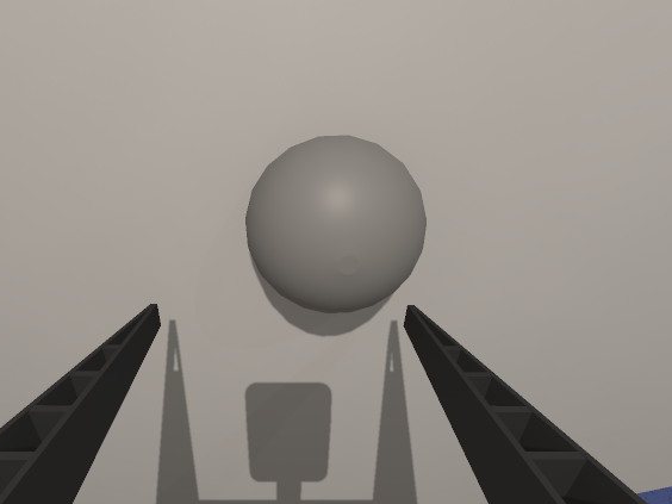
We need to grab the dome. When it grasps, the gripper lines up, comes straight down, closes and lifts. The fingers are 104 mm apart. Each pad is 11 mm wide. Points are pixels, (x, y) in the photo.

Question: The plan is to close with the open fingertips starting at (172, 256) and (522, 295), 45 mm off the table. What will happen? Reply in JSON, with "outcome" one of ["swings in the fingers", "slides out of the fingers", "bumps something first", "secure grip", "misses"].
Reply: {"outcome": "misses"}
